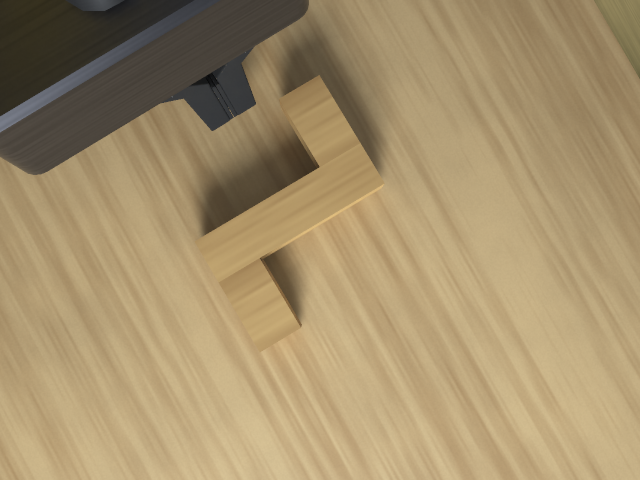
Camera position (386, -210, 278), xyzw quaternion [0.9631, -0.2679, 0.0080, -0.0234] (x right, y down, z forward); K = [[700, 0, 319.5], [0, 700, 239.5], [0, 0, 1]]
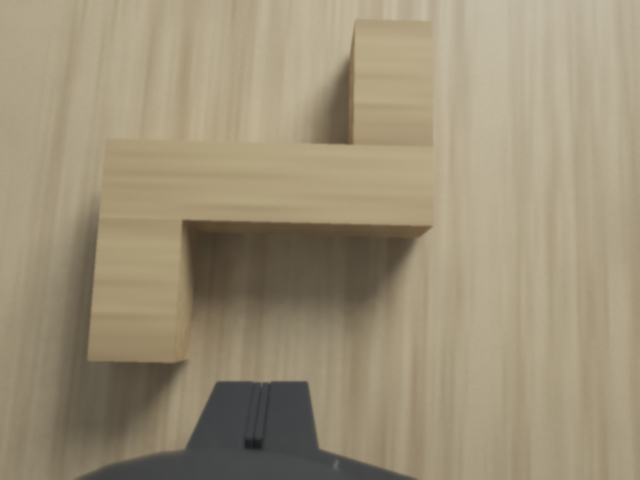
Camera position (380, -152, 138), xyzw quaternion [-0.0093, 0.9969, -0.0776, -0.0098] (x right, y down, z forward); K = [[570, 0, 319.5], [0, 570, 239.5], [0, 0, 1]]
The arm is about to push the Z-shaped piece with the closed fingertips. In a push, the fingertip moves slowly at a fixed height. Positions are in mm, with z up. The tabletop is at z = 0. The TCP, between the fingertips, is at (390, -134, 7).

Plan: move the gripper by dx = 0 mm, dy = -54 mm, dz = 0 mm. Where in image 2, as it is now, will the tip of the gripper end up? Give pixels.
(271, 179)

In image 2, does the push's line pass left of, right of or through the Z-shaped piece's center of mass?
Through it

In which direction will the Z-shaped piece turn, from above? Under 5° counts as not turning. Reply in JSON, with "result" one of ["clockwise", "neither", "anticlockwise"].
{"result": "neither"}

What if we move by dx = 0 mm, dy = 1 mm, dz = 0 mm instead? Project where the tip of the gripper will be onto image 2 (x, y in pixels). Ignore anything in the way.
(262, 416)
